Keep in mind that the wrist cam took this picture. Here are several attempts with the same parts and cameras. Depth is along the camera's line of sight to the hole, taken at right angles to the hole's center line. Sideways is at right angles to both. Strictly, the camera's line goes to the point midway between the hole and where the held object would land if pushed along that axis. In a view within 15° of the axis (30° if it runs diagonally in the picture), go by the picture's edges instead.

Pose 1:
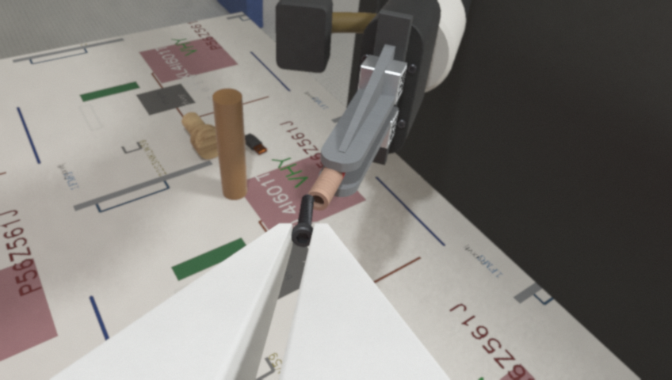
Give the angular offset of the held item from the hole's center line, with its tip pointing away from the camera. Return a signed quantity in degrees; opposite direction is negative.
18

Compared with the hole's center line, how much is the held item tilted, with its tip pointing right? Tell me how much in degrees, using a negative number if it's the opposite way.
-11

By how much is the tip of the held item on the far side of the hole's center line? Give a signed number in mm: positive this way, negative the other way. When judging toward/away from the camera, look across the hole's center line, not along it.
-2.5
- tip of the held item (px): (307, 199)
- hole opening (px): (317, 201)
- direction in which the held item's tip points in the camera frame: [0.00, -0.41, 0.91]

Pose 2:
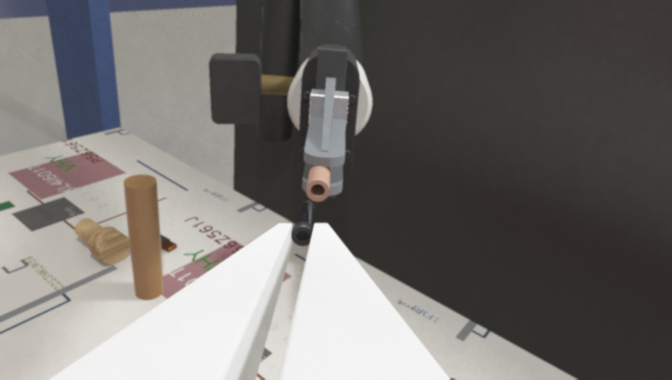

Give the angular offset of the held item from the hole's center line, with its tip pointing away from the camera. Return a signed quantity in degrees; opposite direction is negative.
4

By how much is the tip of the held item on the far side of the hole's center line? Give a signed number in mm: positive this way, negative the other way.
3.8
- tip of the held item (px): (307, 206)
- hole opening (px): (317, 190)
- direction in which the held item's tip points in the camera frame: [0.00, -0.30, 0.95]

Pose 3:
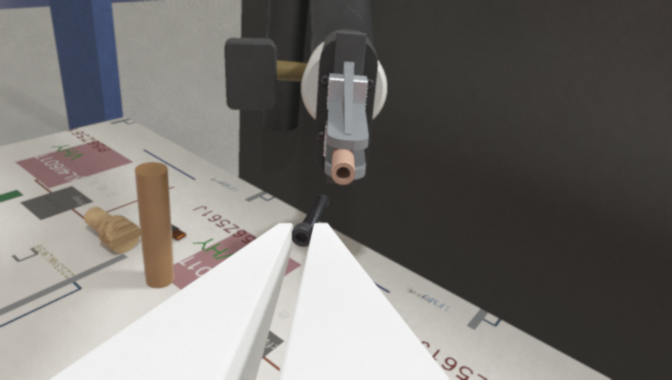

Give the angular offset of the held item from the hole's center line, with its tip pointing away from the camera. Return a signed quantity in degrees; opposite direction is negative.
-3

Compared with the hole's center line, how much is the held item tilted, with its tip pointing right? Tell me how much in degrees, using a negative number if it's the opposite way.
12

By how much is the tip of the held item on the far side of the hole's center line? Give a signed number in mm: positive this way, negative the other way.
8.1
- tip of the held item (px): (322, 200)
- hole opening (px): (343, 173)
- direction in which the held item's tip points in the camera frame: [0.21, -0.40, 0.89]

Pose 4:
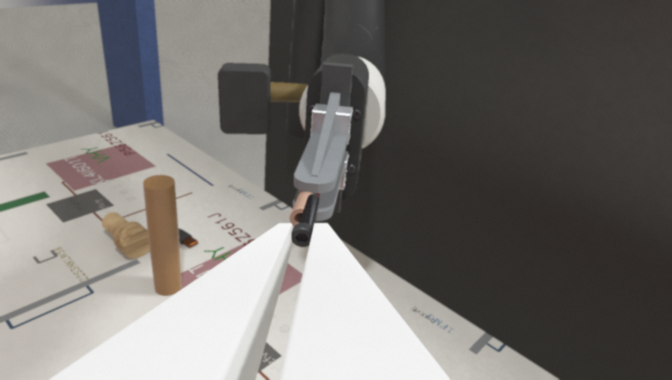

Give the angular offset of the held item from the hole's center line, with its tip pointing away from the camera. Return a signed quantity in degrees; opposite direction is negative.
-2

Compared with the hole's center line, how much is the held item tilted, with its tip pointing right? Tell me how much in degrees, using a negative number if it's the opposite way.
-1

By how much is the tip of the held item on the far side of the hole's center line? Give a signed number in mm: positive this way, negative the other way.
-10.8
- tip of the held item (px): (313, 199)
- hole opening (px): (301, 219)
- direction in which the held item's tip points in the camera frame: [0.08, -0.42, 0.90]

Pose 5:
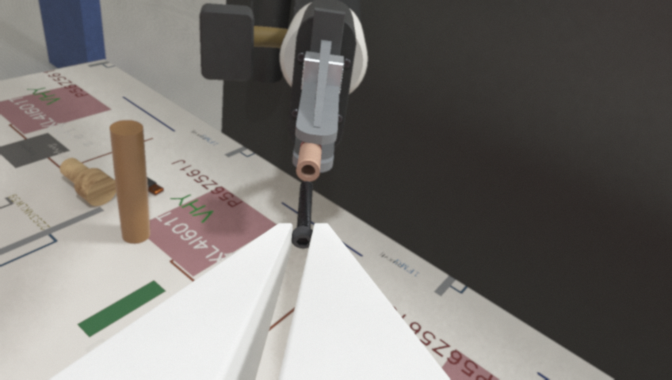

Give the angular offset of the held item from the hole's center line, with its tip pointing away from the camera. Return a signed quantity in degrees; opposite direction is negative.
-12

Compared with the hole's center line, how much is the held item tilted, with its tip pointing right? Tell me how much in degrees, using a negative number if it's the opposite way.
-2

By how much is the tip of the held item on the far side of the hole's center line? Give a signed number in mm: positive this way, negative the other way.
0.2
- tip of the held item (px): (306, 185)
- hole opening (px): (308, 171)
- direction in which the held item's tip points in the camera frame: [-0.01, -0.65, 0.76]

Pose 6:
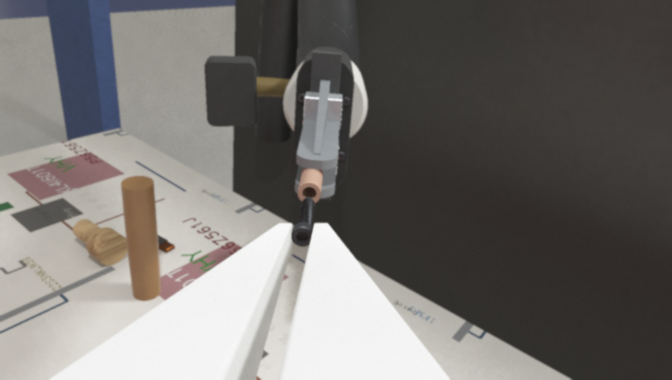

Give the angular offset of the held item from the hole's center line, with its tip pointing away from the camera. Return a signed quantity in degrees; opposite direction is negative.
0

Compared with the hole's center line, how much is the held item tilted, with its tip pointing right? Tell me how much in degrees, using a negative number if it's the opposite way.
0

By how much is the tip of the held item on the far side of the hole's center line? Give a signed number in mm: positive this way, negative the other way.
0.2
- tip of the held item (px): (308, 202)
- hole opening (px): (309, 193)
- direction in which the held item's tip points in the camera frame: [0.01, -0.36, 0.93]

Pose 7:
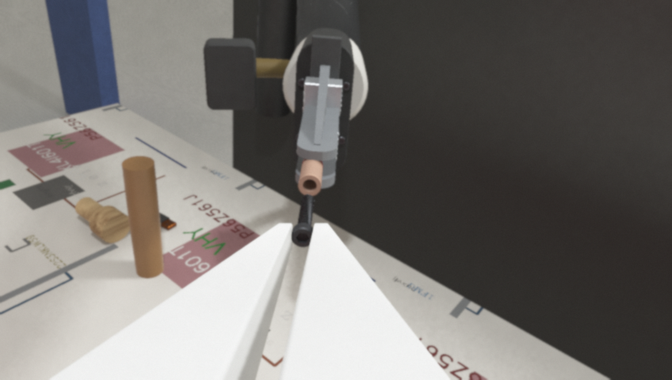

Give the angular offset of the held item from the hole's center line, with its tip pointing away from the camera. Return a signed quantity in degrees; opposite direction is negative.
0

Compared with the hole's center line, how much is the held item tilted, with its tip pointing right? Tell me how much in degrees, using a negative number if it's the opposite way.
0

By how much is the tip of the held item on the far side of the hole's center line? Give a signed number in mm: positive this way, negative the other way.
0.0
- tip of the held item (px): (307, 199)
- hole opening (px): (309, 185)
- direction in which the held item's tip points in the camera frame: [0.00, -0.41, 0.91]

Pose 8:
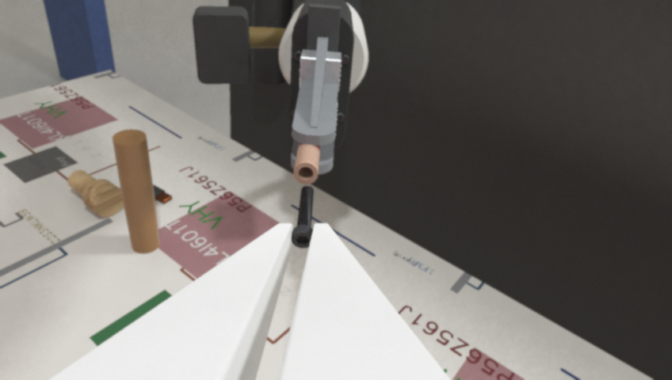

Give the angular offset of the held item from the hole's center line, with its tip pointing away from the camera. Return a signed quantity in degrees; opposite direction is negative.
-6

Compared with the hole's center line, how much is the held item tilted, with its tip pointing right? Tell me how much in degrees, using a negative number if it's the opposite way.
-1

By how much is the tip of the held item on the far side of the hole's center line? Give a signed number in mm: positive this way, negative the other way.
5.5
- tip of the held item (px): (307, 190)
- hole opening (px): (305, 173)
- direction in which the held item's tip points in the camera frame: [0.00, -0.57, 0.82]
